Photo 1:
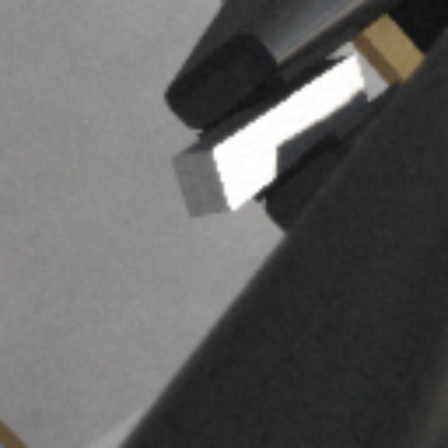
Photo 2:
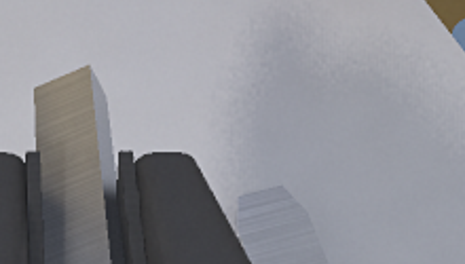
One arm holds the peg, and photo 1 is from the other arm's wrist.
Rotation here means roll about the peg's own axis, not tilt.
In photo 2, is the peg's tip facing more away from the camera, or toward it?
Away
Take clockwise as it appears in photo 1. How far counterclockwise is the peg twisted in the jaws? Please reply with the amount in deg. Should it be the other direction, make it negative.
-26
